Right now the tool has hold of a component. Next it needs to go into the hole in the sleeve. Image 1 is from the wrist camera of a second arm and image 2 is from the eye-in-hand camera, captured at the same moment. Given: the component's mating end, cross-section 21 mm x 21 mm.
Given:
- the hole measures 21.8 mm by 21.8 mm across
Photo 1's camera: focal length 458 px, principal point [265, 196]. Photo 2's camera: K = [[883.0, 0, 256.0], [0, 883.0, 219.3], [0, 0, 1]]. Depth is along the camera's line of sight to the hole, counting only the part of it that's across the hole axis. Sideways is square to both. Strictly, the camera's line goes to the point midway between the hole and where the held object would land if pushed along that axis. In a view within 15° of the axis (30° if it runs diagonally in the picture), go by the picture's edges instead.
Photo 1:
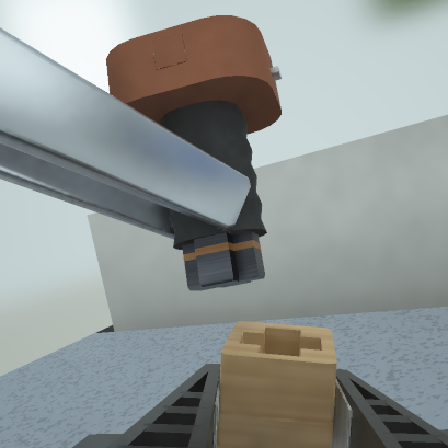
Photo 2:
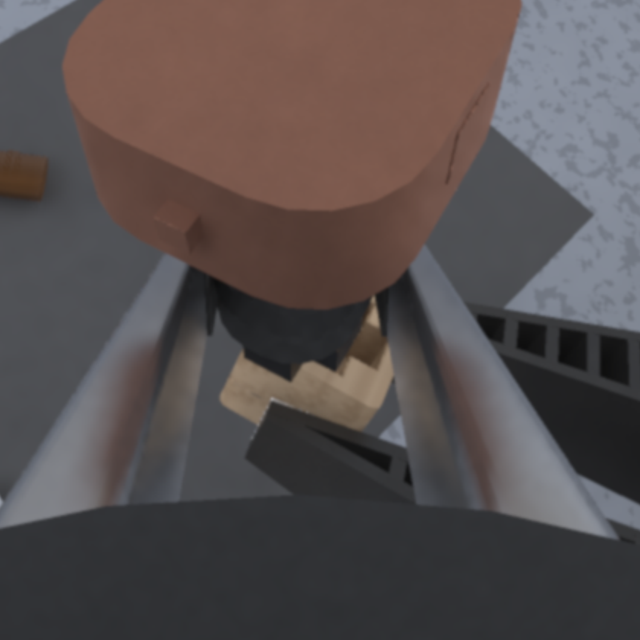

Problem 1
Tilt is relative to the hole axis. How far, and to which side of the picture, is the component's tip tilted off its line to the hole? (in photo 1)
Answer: 13° to the right

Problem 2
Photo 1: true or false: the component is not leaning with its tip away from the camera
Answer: true

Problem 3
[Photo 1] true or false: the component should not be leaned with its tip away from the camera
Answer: false

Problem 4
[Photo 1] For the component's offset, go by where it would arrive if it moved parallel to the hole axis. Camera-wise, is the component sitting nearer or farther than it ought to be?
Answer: farther

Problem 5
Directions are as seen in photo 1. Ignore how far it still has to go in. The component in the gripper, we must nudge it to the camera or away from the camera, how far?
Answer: To the camera, 8.4 mm.

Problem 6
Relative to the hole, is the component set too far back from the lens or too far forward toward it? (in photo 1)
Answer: Too far back from the lens, 8.4 mm.

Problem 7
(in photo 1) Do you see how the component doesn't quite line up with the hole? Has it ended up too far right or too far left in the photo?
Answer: It's ended up too far left.

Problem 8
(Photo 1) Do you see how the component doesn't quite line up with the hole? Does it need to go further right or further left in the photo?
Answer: It needs to go further right.

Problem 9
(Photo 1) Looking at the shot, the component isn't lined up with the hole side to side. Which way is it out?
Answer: Left
